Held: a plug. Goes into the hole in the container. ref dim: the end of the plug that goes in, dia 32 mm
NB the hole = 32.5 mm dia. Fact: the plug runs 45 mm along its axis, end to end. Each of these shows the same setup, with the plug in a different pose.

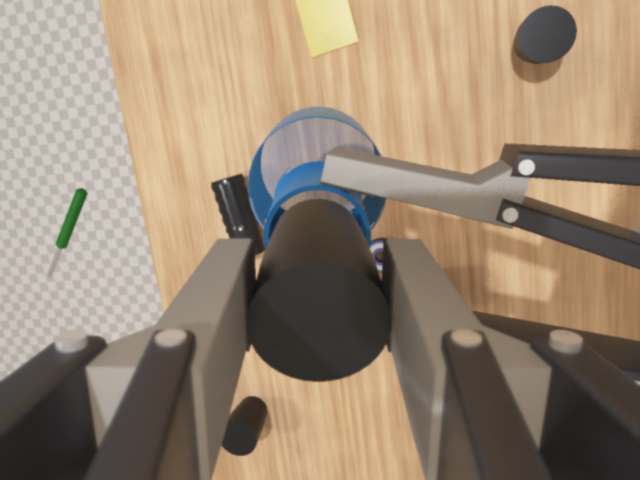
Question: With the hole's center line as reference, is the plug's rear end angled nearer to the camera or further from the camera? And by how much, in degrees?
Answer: 9.1 deg further
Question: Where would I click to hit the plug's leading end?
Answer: (317, 238)

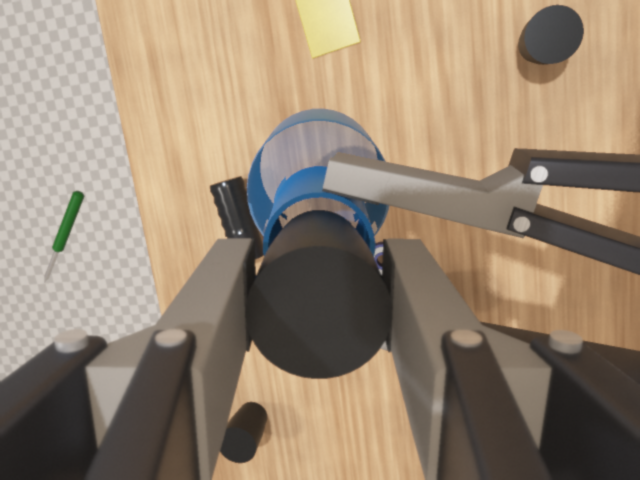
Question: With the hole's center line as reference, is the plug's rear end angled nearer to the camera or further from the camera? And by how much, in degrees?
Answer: 0.0 deg
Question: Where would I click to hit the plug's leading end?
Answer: (318, 251)
